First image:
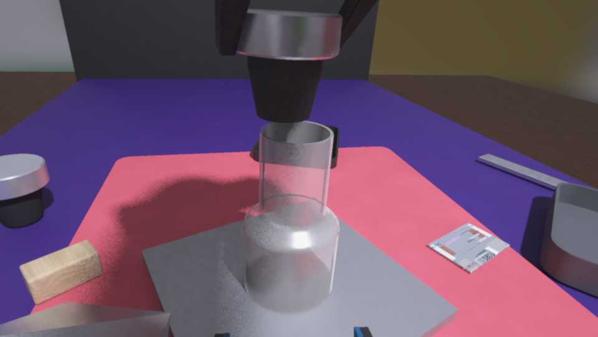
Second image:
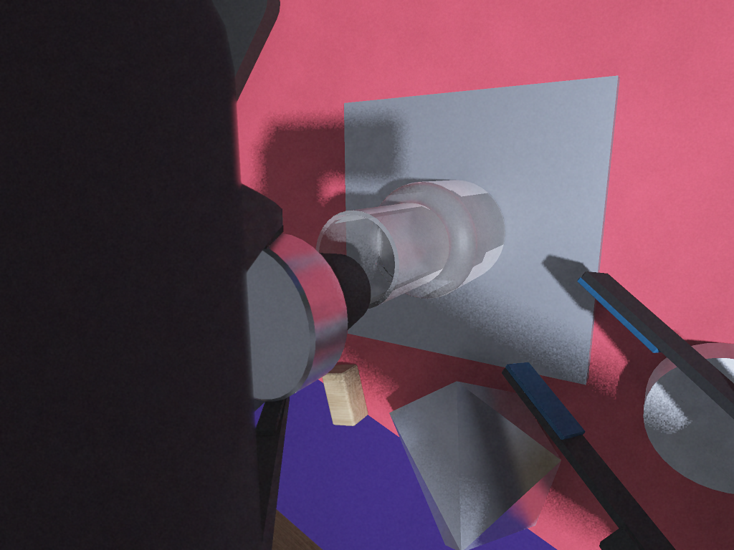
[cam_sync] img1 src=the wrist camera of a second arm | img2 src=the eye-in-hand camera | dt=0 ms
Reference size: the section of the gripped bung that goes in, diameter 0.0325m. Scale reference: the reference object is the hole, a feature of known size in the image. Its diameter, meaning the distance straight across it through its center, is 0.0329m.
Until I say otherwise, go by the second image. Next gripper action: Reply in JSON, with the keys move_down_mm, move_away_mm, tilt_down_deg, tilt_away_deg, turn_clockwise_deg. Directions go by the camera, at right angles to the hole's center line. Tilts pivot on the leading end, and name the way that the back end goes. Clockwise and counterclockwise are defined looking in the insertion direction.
{"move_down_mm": -7.9, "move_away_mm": -2.7, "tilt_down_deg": 0, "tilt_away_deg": 0, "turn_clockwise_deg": 0}
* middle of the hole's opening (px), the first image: [296, 131]
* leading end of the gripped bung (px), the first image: [283, 114]
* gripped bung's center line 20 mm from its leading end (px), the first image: [284, 70]
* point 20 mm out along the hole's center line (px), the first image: [299, 90]
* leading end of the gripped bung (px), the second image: [340, 288]
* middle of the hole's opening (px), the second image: [354, 260]
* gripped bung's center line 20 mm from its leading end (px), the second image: [303, 302]
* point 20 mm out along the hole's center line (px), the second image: [320, 270]
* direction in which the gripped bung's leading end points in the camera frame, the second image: [0.54, -0.19, 0.82]
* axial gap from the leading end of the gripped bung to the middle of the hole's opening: 9 mm
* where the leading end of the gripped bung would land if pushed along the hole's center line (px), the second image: [355, 283]
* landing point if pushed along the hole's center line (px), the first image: [282, 133]
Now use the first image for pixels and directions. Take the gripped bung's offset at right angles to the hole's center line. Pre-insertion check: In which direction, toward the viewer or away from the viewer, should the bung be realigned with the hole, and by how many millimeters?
Away from the viewer, 5 mm
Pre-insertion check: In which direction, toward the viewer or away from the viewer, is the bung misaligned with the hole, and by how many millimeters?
Toward the viewer, 5 mm
